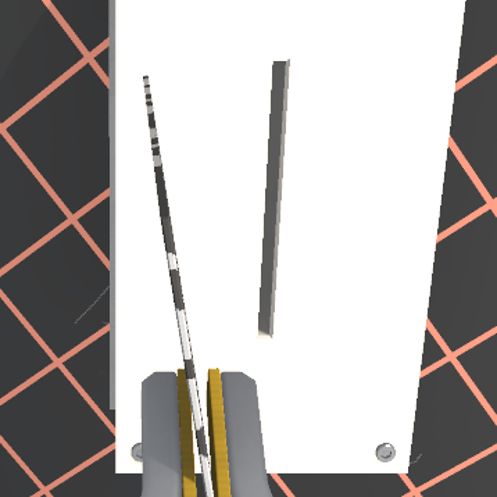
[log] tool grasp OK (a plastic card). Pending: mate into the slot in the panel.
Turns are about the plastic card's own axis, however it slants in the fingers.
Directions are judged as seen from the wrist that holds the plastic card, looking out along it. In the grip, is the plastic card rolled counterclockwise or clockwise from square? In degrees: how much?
counterclockwise, 9.9°
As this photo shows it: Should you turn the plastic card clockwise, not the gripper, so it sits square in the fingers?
yes
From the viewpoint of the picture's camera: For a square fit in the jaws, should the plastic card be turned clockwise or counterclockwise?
clockwise
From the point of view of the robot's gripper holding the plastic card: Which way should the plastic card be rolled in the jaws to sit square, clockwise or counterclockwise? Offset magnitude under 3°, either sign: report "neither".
clockwise
